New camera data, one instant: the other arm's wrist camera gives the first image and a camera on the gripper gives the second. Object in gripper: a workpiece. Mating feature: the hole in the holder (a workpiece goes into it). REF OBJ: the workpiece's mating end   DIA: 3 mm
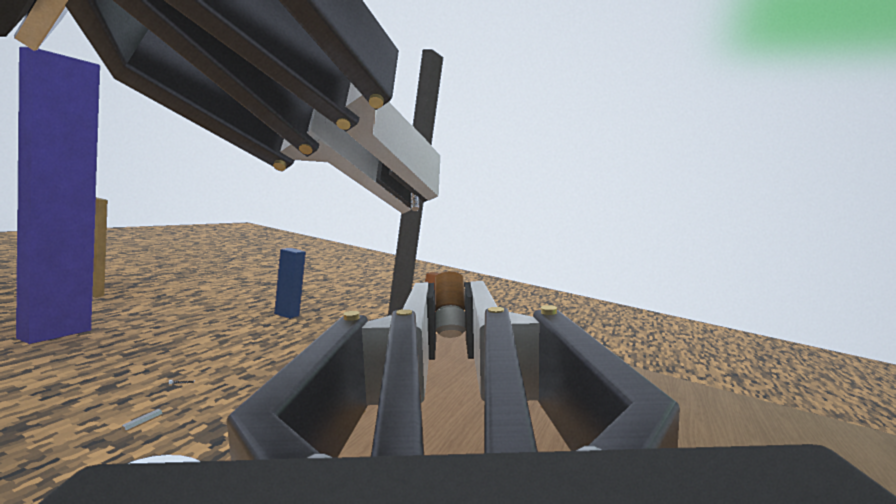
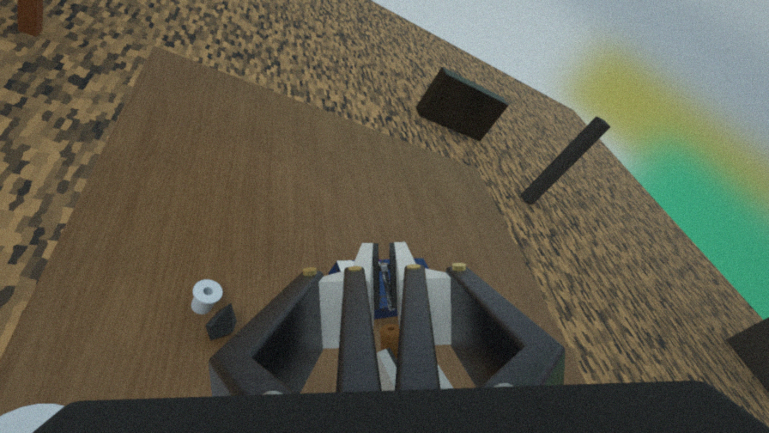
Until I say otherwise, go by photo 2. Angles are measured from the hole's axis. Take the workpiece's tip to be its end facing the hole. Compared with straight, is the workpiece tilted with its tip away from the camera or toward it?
It's tilted with its tip toward the camera.
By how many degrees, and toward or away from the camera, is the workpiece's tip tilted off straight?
6 degrees, toward the camera.
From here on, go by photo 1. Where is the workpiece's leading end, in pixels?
(415, 208)
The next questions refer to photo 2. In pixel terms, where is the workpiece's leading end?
(391, 309)
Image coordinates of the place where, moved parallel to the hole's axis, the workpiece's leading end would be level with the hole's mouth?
(392, 352)
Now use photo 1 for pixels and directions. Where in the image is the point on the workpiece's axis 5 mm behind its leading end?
(414, 199)
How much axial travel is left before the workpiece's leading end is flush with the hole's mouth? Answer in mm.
21.9 mm
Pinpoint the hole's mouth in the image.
(449, 277)
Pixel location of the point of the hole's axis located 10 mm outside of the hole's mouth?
(448, 255)
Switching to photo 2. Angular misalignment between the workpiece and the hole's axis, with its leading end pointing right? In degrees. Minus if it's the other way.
9
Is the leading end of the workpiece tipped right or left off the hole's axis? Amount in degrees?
9° right
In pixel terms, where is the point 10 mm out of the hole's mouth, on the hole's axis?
(390, 311)
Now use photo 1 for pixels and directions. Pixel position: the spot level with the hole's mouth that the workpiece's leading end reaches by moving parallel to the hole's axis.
(414, 257)
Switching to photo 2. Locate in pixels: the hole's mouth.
(391, 328)
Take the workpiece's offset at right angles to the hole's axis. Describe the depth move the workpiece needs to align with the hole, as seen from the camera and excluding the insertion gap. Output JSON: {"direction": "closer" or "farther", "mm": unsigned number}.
{"direction": "farther", "mm": 21.5}
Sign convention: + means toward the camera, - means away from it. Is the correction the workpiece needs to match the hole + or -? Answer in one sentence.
The correction is -.
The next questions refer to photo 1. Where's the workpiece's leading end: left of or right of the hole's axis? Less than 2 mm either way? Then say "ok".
Left
